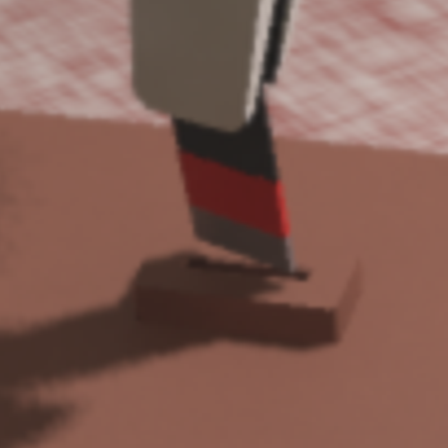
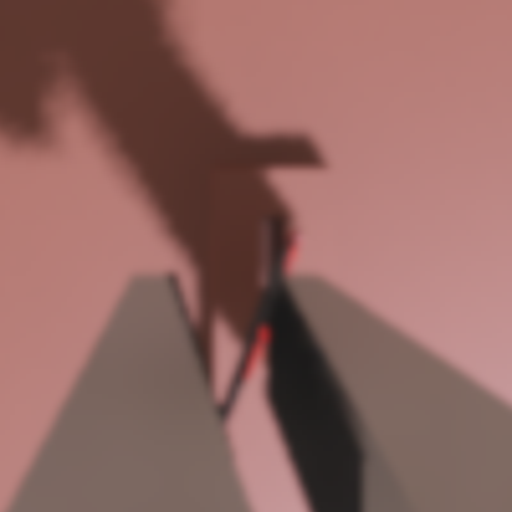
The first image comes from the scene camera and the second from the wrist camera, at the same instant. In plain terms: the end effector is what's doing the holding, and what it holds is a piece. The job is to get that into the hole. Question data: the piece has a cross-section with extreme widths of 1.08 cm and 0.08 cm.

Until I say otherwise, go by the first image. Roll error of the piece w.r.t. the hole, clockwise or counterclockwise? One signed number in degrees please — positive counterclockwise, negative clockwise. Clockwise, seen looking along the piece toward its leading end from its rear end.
-20
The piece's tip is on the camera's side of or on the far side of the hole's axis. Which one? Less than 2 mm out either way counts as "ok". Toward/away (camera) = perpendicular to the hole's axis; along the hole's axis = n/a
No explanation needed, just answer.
ok
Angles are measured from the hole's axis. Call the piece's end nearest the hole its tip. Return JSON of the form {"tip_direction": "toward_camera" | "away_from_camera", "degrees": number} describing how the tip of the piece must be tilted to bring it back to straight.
{"tip_direction": "toward_camera", "degrees": 4}
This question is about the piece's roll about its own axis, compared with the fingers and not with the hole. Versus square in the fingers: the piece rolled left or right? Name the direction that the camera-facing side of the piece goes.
left
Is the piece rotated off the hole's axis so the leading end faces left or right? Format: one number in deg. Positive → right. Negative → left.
+4
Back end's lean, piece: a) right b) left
b
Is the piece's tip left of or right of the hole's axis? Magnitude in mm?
0.0 mm
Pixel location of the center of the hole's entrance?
x=246, y=267
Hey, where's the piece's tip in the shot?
x=245, y=253
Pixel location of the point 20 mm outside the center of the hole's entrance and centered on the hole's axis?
x=228, y=71
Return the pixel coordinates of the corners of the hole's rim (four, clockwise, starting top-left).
x=189, y=255, x=309, y=269, x=305, y=278, x=184, y=264
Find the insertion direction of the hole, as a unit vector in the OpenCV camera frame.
[0.07, 0.69, 0.72]
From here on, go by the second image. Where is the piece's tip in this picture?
x=274, y=295
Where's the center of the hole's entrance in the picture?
x=274, y=292
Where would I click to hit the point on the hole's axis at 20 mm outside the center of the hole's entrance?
x=289, y=332
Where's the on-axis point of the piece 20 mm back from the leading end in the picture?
x=261, y=322
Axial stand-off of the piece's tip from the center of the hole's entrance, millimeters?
1.5 mm
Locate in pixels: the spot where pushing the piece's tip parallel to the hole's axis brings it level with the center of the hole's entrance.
x=273, y=292
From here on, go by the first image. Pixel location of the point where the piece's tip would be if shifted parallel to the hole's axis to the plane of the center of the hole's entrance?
x=246, y=267
